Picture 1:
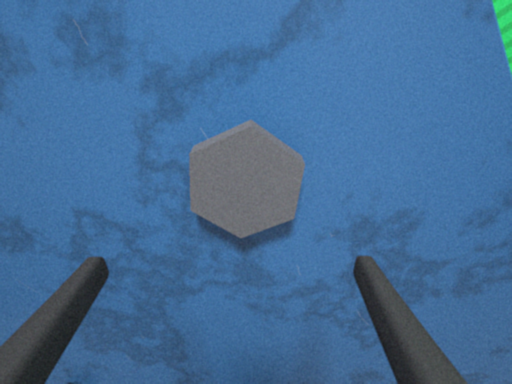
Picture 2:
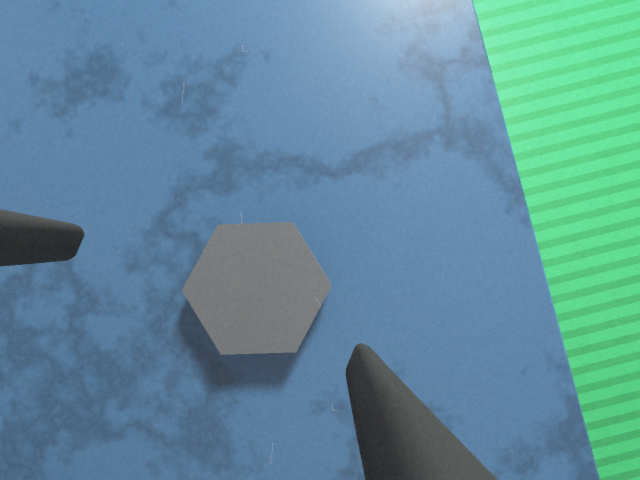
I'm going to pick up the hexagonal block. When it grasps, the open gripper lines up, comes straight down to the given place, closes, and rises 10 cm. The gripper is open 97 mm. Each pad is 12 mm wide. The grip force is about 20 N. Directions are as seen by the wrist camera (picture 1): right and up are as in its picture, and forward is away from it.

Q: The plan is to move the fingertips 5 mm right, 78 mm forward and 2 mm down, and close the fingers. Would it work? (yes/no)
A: no

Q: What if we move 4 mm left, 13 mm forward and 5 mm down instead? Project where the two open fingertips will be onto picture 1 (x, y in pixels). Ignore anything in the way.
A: (114, 269) and (334, 268)

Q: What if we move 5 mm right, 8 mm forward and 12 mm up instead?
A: (128, 232) and (358, 231)

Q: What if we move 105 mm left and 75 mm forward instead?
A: (10, 235) and (155, 234)

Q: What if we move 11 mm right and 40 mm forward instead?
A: (168, 245) and (347, 244)
